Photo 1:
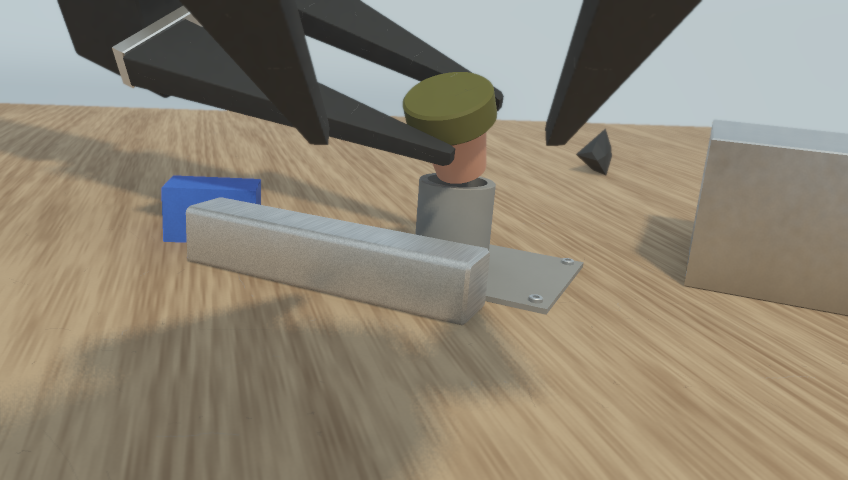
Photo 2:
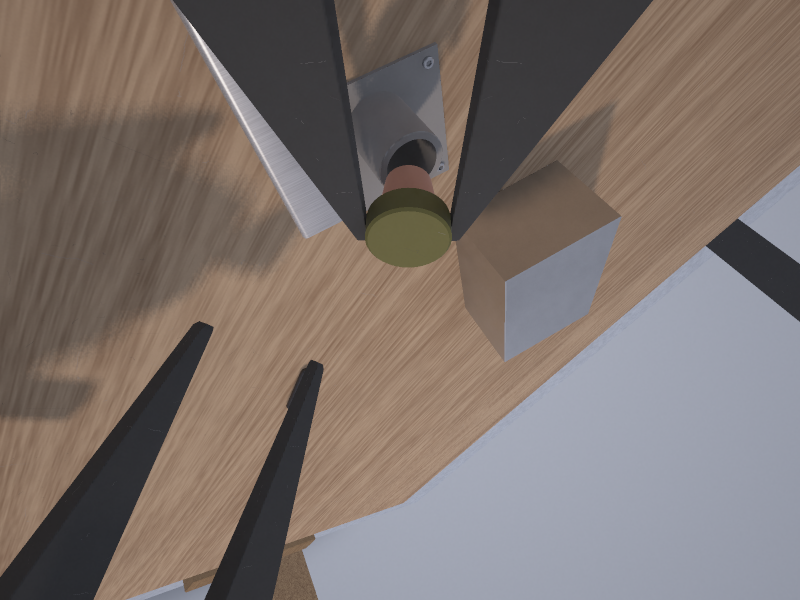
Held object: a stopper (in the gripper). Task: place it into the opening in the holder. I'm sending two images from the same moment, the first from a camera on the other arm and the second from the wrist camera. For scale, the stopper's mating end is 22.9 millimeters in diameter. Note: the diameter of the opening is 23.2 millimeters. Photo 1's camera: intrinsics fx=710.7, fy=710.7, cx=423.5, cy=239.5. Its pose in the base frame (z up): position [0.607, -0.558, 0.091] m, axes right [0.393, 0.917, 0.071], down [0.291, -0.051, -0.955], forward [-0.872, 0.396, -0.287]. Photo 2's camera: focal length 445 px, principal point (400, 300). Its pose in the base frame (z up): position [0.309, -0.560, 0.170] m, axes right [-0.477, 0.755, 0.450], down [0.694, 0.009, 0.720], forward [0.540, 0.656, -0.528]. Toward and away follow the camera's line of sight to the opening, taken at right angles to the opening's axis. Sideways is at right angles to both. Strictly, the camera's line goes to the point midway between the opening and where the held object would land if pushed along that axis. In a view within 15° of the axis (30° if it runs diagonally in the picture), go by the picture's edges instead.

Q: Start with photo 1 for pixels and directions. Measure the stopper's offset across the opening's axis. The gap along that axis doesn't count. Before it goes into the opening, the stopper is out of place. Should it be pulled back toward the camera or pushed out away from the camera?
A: Pushed out

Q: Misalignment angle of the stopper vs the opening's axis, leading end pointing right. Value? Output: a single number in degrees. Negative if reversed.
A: 12.8

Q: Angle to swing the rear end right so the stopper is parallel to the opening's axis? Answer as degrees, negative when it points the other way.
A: 12.8

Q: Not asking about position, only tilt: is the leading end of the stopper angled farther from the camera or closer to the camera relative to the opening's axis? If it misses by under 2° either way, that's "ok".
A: Farther
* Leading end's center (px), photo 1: (461, 168)
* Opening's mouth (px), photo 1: (457, 180)
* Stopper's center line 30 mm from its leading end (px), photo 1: (448, 97)
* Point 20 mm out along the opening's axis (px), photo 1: (462, 128)
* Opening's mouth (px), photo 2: (412, 164)
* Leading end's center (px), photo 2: (408, 184)
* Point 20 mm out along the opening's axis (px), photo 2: (436, 193)
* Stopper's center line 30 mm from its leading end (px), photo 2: (408, 237)
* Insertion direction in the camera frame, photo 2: [-0.45, -0.72, 0.53]
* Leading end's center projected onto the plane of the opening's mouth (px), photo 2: (401, 175)
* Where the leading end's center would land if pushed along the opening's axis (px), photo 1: (459, 183)

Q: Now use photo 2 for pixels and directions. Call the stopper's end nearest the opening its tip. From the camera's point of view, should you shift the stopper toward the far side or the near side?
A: The near side

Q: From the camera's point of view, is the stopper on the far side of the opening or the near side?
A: The far side

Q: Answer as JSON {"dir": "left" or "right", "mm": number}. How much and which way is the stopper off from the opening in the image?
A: {"dir": "left", "mm": 6.0}

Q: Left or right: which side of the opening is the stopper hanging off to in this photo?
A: left

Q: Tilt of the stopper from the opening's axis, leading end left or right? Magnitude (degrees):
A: Right, 23.6°

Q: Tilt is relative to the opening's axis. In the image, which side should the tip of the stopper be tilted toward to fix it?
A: Left
